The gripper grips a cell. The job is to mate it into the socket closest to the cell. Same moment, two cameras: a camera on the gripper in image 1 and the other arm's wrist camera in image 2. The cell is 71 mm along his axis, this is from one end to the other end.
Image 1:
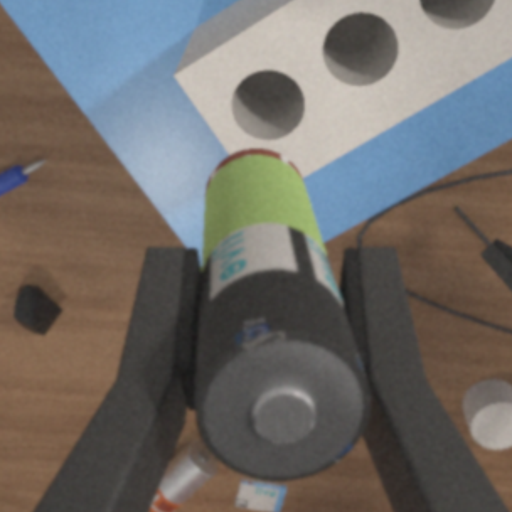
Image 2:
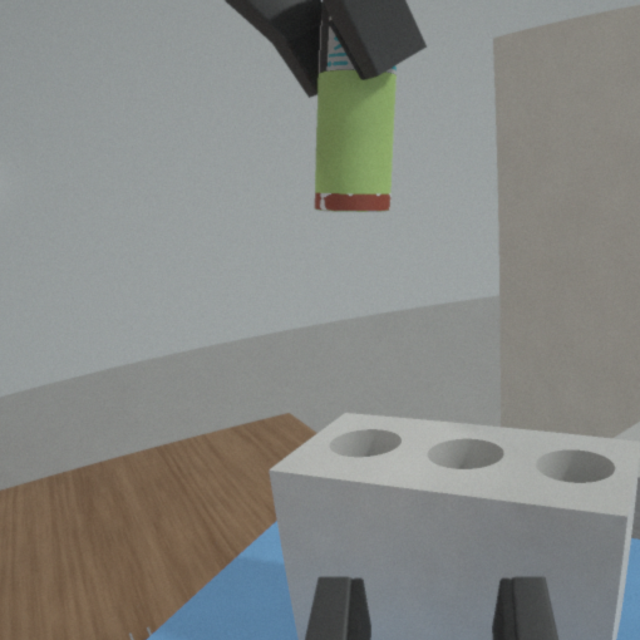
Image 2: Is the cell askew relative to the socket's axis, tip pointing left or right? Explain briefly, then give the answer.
Tip at [352, 210]
30 mm back along its center line: [356, 104]
If it were straight, that would be at [346, 105]
The difference has a component of 9.6 px right
At about 3.69 px/mm, that's 9.6 / 3.69 = 2.6 mm
Its tail end leans asin(2.6 / 30) = 5° that way, so its tip points left
=> Left

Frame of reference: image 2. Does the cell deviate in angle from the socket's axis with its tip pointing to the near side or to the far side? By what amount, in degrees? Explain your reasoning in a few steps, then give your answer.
If it were straight, the cell would be seen about 88° from end-on
It's seen about 86° from end-on
Its tail end leans 88 - 86 = 2° to the near side, so its tip points to the far side
=> 2° to the far side

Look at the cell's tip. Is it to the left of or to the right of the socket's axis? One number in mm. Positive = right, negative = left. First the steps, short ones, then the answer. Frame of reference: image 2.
Tip at [352, 210], socket at [365, 442]
Gap along the axis ≈ 68.5 mm
Pushed straight in, it lands at [368, 438]
Its miss has a component of 3.5 px right
Scale that way ≈ 3.3 px/mm
Offset = 3.5 / 3.3 = 1.1 mm
=> 1.1

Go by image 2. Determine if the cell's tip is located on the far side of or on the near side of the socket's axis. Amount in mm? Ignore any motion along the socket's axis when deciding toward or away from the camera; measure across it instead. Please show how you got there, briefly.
Image 2: tip at [352, 210], socket at [365, 442]
Image 1: tip at [255, 195], socket at [268, 105]
Let g be the gap along the axis, d the offset away from image 2's camera, and s the offset to the right in image 2
s ≈ 1.1 mm
In image 2 it looks 64.9 mm out along the axis: 0.93 g + 0.37 d = 64.9
In image 1 it looks -2.5 mm across the axis (right is positive): -0.87 d + 0.5 s = -2.5
Solving: g = 68.4 mm, d = 3.5 mm
=> 3.5 mm to the far side
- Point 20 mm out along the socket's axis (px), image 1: [268, 128]
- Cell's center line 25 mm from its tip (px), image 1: [262, 247]
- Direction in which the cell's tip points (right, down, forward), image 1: [-0.07, -0.29, 0.95]
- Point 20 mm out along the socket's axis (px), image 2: [360, 378]
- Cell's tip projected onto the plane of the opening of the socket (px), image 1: [260, 97]
